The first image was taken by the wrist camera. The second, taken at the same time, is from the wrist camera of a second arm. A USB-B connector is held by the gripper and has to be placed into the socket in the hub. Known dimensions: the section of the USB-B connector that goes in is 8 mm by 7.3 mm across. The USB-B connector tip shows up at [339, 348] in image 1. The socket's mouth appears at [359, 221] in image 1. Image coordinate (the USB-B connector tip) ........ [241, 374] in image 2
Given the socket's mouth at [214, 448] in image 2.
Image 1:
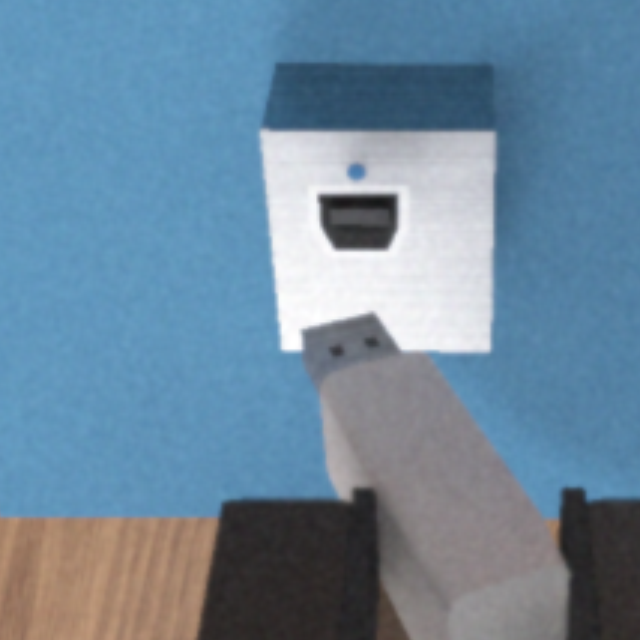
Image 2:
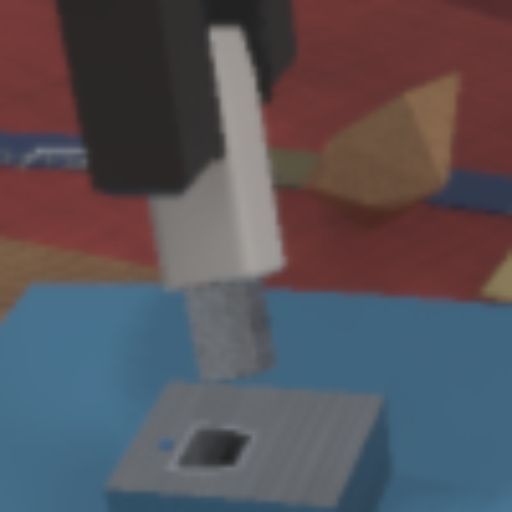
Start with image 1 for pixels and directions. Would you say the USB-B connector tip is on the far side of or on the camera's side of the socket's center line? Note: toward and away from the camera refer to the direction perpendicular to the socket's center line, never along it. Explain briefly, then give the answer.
Image 1: tip at [339, 348], socket at [359, 221]
Image 2: tip at [241, 374], socket at [214, 448]
Let g be the gap along the axis, d the offset away from image 1's camera, and s the offset to the right in image 1
s ≈ -0.6 mm
In image 1 it looks 13.1 mm out along the axis: 0.63 g + 0.78 d = 13.1
In image 2 it looks 8.5 mm out along the axis: 0.81 g - 0.32 d + 0.49 s = 8.5
Solving: g = 13.3 mm, d = 6.1 mm
Answer: Far side
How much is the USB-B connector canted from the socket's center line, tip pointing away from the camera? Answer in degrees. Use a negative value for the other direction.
14
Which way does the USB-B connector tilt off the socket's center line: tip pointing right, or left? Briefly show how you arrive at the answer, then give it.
Tip at [339, 348]
30 mm back along its center line: [448, 532]
If it were straight, that would be at [310, 602]
The difference has a component of 128.9 px right
At about 12.02 px/mm, that's 128.9 / 12.02 = 10.7 mm
Its tail end leans asin(10.7 / 30) = 21° that way, so its tip points left
Answer: Left
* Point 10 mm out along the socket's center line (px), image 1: [352, 283]
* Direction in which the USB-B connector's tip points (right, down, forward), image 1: [-0.38, -0.37, 0.85]
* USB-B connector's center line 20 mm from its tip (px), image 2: [214, 216]
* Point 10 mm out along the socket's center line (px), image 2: [203, 386]
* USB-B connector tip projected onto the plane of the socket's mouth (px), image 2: [254, 458]
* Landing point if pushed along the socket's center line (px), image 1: [349, 264]
